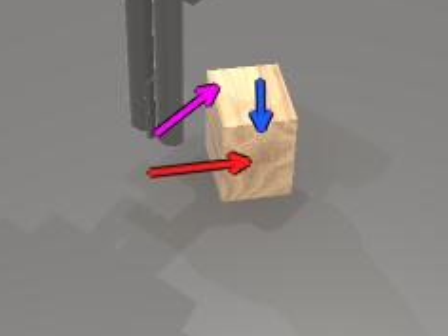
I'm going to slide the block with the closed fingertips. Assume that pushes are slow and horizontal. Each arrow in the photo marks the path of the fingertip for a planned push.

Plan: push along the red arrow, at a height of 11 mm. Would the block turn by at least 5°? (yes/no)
yes
